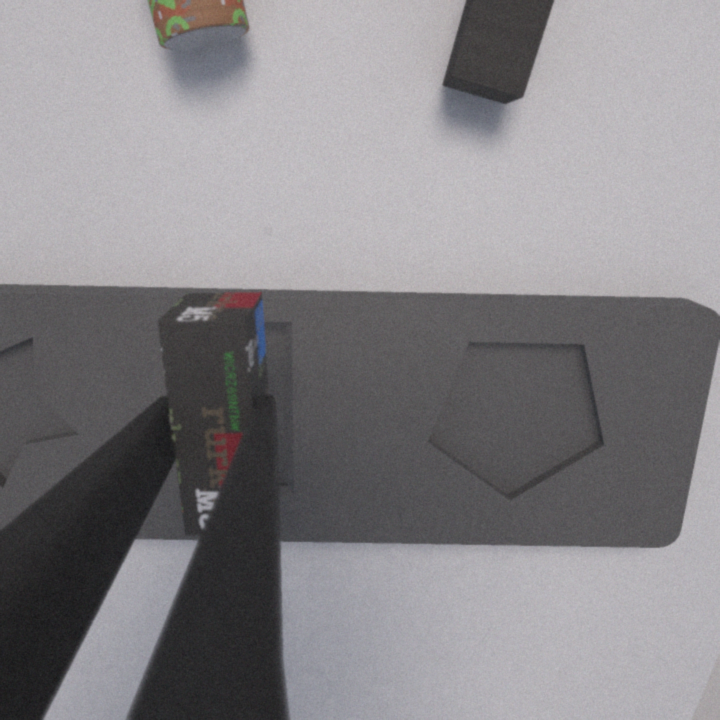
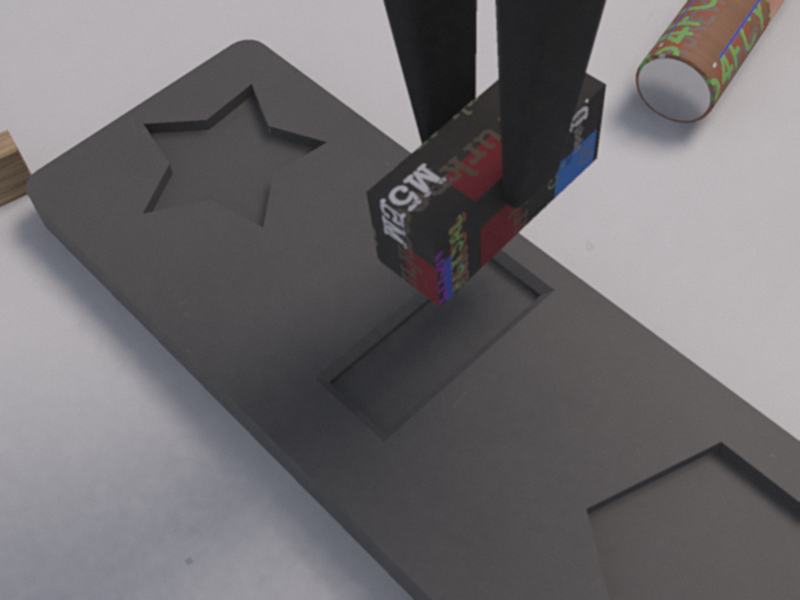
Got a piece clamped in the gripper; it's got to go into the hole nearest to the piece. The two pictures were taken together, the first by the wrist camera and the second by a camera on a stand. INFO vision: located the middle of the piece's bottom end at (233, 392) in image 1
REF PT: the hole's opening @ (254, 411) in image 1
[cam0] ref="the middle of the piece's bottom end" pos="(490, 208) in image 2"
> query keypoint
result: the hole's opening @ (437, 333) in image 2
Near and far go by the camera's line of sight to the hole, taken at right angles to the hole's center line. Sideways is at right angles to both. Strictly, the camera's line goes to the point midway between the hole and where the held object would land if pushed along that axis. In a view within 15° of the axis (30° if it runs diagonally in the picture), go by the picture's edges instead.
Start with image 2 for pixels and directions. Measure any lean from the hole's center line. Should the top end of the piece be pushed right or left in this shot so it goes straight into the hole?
Right.
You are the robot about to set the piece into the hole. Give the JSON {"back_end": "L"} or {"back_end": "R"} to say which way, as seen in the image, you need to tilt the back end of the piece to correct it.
{"back_end": "R"}
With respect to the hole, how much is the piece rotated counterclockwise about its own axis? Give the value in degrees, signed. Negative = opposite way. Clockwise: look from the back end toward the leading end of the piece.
2
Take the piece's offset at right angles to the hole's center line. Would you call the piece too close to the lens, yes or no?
No
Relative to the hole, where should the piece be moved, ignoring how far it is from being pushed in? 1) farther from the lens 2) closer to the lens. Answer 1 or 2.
2
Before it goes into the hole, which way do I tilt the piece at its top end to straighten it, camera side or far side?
Far side
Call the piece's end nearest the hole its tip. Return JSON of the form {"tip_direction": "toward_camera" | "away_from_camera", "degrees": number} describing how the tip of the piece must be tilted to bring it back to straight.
{"tip_direction": "toward_camera", "degrees": 2}
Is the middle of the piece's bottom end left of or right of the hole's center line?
right
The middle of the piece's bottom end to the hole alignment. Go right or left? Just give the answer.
left
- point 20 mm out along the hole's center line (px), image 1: (242, 442)
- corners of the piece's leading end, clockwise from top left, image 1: (186, 293), (261, 291), (275, 481), (207, 482)
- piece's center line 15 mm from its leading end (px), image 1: (219, 421)
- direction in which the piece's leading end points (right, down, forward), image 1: [0.00, -0.35, 0.94]
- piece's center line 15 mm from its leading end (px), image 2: (489, 158)
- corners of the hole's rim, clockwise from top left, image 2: (328, 377), (484, 247), (541, 290), (383, 429)
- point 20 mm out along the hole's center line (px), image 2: (435, 278)
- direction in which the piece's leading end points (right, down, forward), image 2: [0.08, 0.53, 0.84]
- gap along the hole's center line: 27.2 mm
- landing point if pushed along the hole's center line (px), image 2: (487, 288)
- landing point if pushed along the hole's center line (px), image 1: (252, 357)
